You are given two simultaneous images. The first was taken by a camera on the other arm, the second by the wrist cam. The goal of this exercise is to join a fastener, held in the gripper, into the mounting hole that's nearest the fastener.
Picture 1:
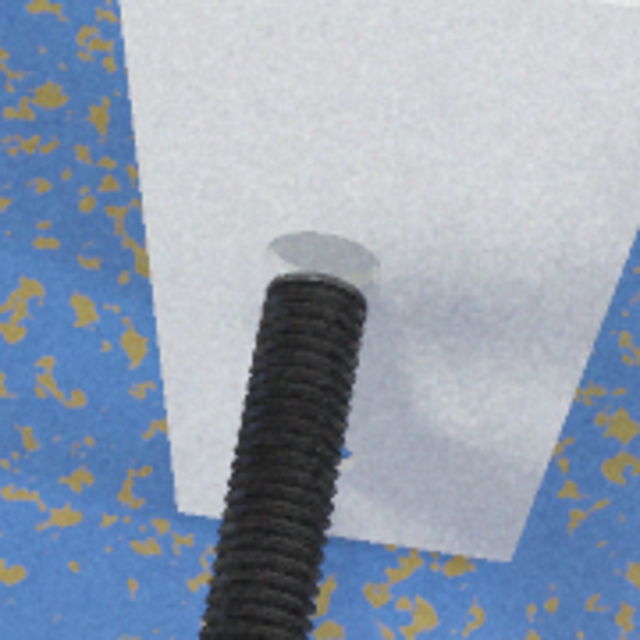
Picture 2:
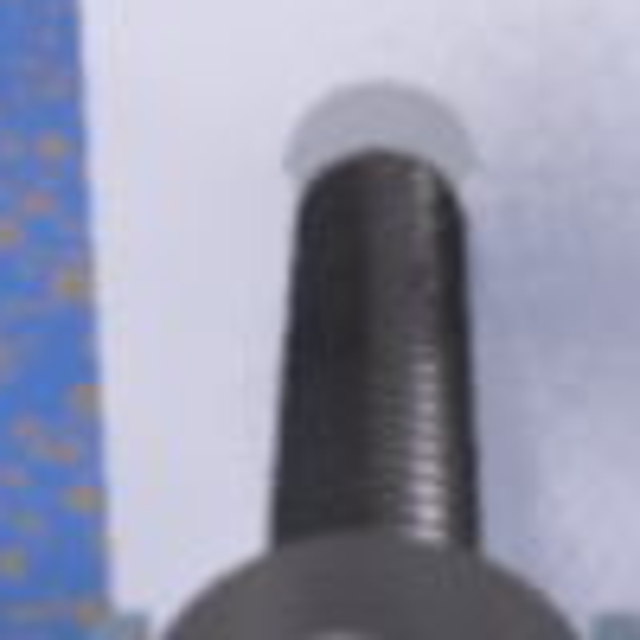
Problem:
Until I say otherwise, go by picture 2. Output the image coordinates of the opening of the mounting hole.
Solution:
(380, 165)
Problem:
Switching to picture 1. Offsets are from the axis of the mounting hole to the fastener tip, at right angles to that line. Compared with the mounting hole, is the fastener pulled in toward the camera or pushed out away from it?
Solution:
Pushed out
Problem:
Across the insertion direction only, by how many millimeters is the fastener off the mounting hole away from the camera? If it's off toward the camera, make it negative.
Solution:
+3.7 mm
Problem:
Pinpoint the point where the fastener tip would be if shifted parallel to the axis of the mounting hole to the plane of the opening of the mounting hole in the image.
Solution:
(321, 273)
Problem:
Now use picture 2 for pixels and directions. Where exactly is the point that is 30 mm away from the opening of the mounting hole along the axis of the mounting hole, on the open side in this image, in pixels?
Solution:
(381, 342)
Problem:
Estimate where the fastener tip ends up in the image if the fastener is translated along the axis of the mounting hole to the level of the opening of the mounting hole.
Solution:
(379, 201)
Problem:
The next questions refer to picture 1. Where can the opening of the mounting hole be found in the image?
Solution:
(322, 261)
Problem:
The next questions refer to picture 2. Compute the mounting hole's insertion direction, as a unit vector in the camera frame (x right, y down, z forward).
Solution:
[0.00, -0.42, 0.91]
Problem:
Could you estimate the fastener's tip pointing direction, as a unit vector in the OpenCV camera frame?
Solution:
[0.01, -0.42, 0.91]
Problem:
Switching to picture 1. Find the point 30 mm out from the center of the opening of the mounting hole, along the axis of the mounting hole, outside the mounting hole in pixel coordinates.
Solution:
(290, 448)
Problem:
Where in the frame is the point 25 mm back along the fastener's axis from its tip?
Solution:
(289, 449)
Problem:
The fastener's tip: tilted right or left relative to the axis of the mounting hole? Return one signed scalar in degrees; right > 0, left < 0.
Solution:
1
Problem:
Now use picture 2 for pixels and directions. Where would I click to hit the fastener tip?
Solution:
(379, 221)
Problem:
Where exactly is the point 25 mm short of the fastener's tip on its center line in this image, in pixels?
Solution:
(377, 374)
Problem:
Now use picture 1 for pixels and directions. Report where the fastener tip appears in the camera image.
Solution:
(317, 295)
